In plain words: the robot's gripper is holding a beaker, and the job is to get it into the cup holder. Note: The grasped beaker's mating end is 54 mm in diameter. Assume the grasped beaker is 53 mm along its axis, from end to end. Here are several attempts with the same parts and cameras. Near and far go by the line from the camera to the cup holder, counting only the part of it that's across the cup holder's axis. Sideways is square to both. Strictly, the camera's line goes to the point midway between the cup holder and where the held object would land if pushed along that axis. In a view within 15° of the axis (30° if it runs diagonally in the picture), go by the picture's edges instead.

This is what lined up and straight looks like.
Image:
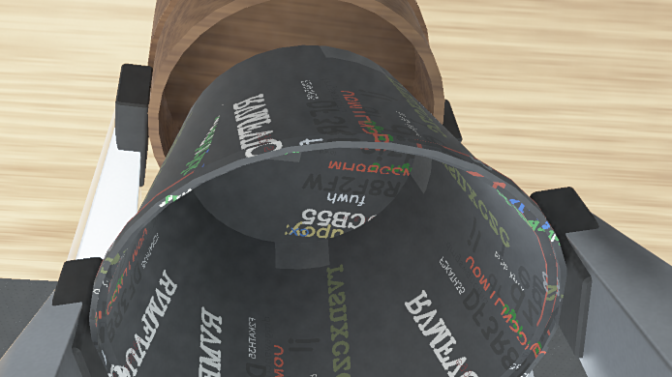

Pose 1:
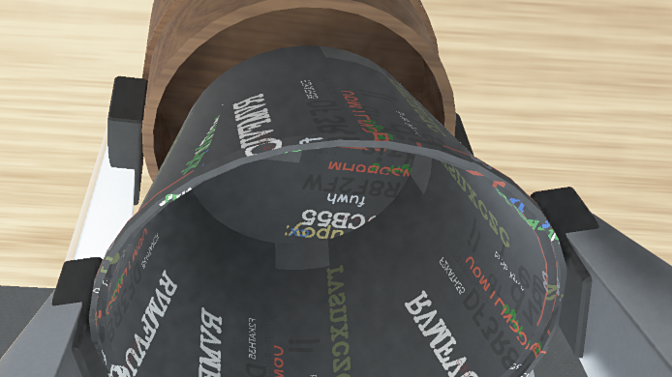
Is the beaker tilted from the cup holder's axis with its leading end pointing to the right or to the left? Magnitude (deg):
0°

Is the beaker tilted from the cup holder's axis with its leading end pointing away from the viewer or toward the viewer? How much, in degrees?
0°

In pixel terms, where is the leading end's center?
[299, 155]

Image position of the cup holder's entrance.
[298, 145]

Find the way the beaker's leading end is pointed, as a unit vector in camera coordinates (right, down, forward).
[-0.03, -0.67, 0.74]

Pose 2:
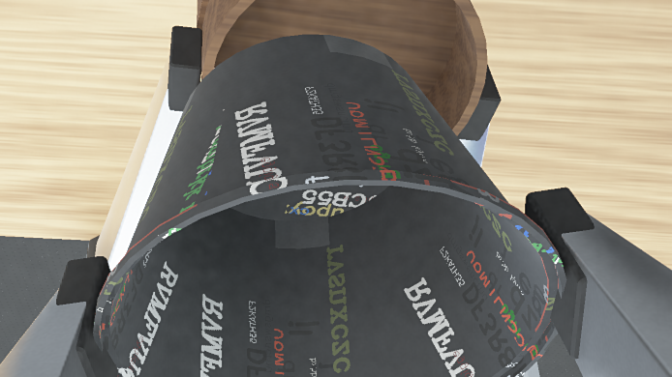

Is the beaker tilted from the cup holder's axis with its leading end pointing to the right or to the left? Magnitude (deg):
right, 1°

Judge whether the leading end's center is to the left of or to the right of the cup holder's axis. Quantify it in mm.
left, 11.6 mm

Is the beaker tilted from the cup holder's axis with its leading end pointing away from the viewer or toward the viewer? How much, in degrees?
toward, 4°

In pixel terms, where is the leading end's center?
[301, 139]

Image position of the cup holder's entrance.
[343, 89]

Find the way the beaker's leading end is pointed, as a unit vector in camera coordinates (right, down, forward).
[-0.04, -0.77, 0.64]

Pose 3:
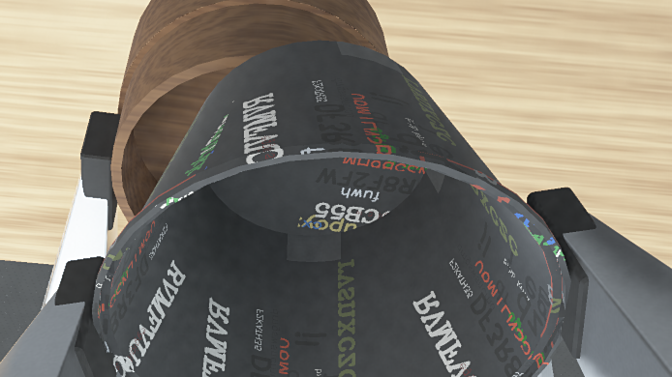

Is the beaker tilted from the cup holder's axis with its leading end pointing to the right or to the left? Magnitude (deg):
right, 1°

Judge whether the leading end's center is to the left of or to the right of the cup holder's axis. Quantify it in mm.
right, 13.4 mm

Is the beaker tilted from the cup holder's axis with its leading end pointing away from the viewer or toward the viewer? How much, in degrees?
0°

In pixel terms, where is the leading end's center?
[314, 149]

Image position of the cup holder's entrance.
[257, 184]

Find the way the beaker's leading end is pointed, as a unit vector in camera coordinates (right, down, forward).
[0.03, -0.71, 0.71]

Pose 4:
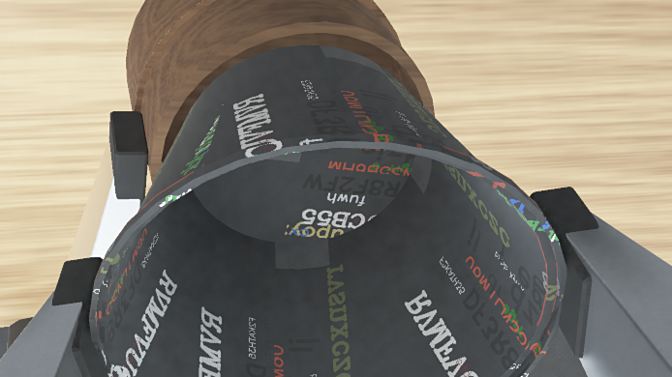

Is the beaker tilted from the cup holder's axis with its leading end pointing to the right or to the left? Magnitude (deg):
right, 10°

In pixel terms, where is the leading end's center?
[299, 155]

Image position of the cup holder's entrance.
[296, 160]

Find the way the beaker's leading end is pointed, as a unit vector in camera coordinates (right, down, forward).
[-0.03, -0.68, 0.74]

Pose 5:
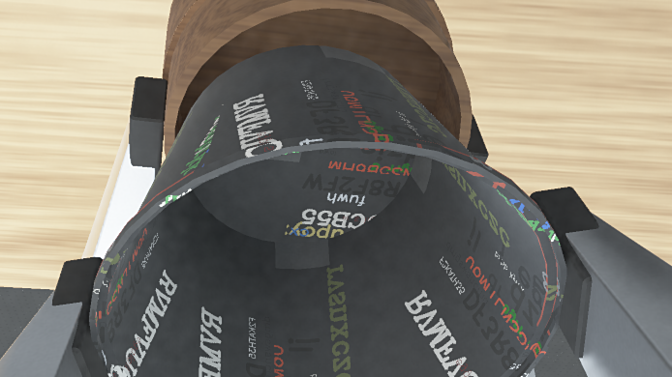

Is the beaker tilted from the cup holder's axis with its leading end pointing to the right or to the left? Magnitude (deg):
0°

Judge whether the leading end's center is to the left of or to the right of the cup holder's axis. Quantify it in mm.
left, 4.2 mm

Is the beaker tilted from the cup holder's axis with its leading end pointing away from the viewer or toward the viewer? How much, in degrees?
0°

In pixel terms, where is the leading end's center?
[299, 155]

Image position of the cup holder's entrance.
[317, 144]

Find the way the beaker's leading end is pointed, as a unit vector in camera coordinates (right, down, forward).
[-0.03, -0.68, 0.74]

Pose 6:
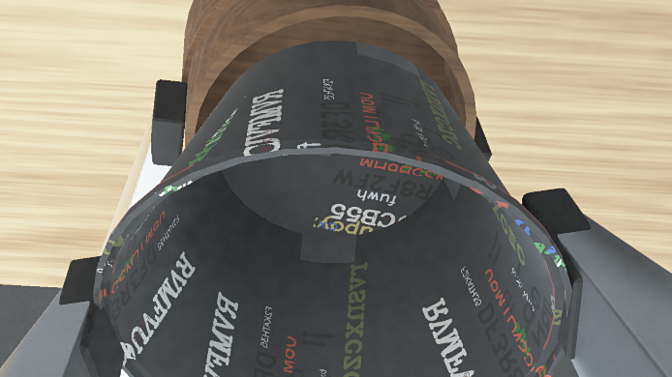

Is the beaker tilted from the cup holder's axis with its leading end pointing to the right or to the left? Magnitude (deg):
right, 8°

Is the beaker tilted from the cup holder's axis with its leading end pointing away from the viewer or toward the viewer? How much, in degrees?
0°

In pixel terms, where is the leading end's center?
[331, 149]

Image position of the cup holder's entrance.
[329, 143]

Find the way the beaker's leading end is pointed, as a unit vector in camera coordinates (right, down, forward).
[0.11, -0.70, 0.71]

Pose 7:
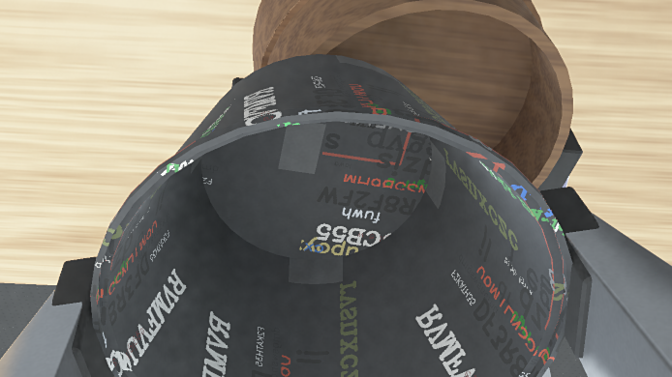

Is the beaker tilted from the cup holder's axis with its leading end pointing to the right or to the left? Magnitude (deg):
right, 2°

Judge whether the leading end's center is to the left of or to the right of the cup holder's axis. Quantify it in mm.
left, 23.6 mm

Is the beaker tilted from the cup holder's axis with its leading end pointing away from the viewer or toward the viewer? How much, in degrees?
away, 7°

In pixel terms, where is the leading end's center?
[315, 167]

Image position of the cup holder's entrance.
[417, 143]

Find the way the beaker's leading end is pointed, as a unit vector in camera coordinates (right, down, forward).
[0.04, -0.60, 0.80]
